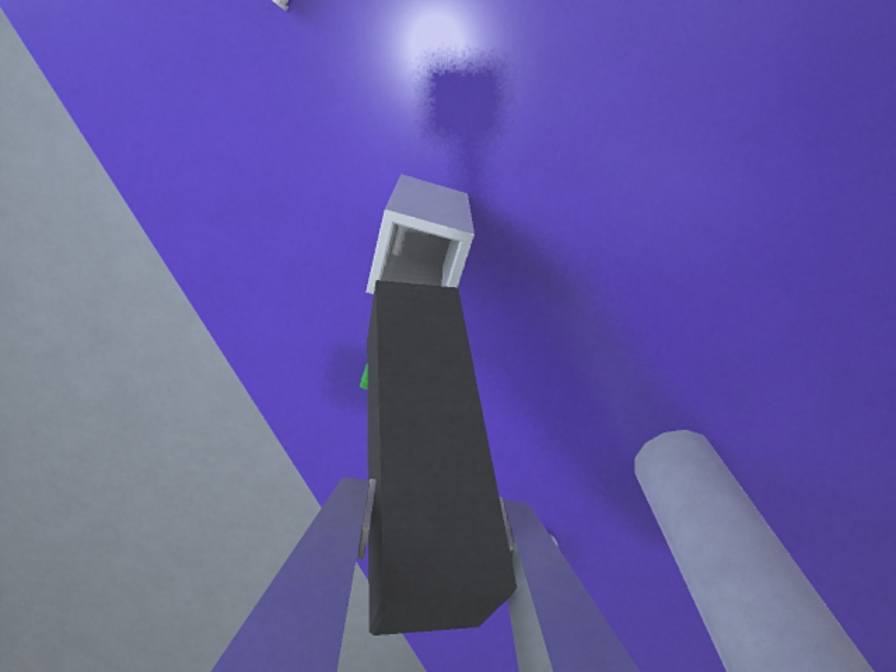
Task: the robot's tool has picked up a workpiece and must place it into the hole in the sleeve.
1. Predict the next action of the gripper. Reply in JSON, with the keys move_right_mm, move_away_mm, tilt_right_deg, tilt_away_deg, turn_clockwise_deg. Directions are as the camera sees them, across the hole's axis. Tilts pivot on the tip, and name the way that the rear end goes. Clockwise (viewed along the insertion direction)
{"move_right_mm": 0.3, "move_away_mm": -0.4, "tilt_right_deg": -10, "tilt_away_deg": -18, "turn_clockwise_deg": 4}
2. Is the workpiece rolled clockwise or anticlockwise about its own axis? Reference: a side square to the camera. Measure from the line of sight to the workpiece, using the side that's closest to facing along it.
clockwise
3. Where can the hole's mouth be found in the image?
[418, 264]
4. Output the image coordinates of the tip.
[410, 311]
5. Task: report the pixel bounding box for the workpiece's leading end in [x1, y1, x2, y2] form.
[370, 280, 454, 338]
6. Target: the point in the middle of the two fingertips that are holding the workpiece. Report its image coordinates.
[434, 500]
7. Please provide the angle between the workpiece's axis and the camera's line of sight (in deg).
44
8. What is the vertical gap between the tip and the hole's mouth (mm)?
50.4
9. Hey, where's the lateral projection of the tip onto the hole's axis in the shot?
[411, 310]
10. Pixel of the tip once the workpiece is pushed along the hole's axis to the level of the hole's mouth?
[417, 265]
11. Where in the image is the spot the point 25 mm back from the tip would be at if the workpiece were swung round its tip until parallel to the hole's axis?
[405, 343]
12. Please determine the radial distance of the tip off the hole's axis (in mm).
0.5
